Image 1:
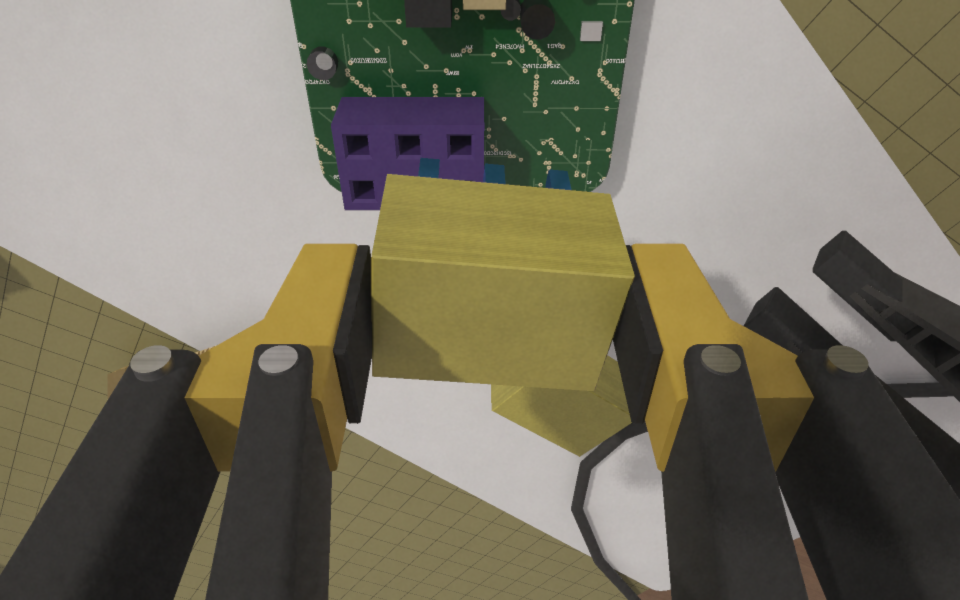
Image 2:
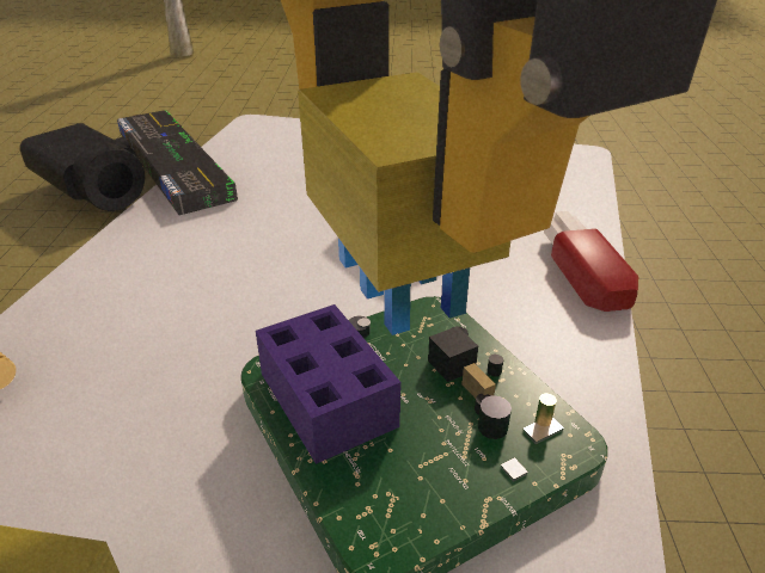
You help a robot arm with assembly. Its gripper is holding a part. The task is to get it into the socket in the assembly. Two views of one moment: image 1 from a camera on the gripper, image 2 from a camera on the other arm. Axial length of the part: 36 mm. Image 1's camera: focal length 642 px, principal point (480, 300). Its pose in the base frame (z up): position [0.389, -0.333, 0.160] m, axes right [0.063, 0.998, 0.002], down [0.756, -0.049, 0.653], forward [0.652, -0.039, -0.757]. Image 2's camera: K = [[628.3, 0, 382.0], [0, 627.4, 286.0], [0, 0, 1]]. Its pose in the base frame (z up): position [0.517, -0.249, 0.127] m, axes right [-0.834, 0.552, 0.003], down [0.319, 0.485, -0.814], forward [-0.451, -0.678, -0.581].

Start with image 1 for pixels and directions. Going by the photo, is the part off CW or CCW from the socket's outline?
It's off 6.1° CW.
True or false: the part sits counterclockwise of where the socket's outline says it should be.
False.
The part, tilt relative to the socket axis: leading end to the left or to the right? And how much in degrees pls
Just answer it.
0.4° left
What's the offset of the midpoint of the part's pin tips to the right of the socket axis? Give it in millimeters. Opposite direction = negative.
17.2
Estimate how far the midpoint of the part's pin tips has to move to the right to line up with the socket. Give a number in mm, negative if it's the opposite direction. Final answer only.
-17.2
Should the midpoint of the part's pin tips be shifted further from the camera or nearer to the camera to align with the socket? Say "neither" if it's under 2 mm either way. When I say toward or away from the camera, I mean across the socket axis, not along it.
Further
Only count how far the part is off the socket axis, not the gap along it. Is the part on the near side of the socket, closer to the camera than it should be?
Yes
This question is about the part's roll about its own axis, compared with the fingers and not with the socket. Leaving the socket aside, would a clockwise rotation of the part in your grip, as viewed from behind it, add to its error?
Yes
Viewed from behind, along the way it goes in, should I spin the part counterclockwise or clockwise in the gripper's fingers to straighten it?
counterclockwise
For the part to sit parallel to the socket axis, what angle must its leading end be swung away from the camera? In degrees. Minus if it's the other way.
0.7
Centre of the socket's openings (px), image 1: (410, 169)
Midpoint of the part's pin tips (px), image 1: (489, 199)
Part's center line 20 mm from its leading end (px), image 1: (491, 263)
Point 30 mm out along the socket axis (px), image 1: (399, 243)
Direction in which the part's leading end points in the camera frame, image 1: [-0.01, -0.66, 0.75]
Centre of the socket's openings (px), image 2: (324, 355)
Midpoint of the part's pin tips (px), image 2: (398, 285)
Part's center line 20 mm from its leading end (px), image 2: (399, 198)
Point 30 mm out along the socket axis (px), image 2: (317, 251)
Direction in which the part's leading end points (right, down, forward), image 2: [0.01, 0.81, 0.59]
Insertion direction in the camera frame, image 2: [0.00, 0.81, 0.58]
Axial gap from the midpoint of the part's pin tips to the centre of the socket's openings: 29.0 mm
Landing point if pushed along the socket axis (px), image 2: (396, 387)
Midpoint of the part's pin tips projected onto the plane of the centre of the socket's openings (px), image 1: (488, 132)
